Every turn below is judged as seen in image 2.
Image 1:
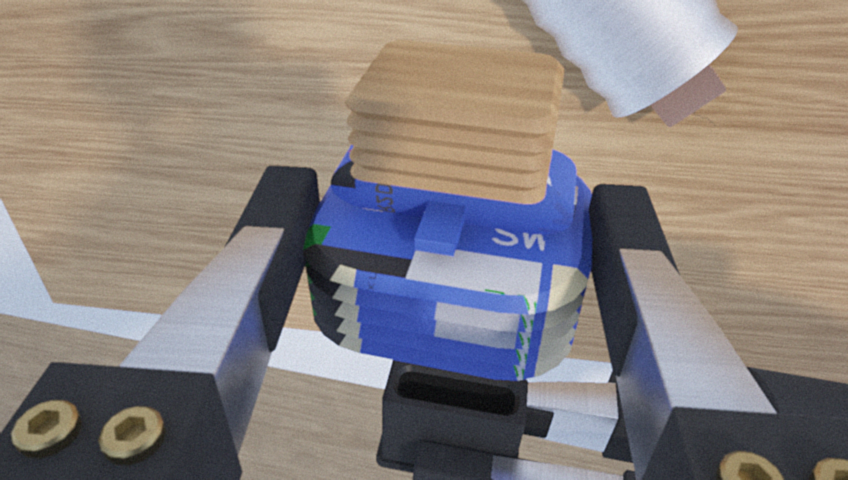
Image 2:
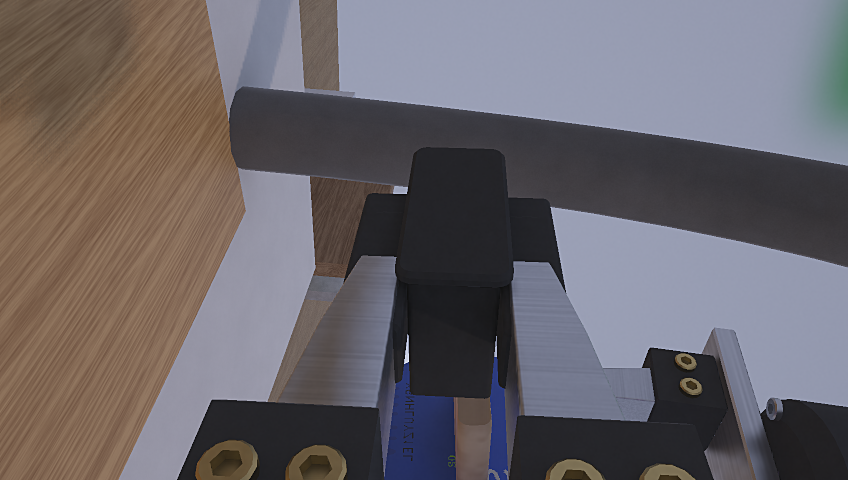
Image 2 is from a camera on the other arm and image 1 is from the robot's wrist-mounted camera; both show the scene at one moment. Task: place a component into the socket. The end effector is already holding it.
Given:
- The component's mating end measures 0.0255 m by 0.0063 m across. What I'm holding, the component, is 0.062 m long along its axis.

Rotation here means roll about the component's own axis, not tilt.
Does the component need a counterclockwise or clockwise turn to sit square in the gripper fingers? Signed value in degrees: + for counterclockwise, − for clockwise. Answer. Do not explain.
-9
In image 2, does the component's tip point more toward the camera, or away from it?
toward
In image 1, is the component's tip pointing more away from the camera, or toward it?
away
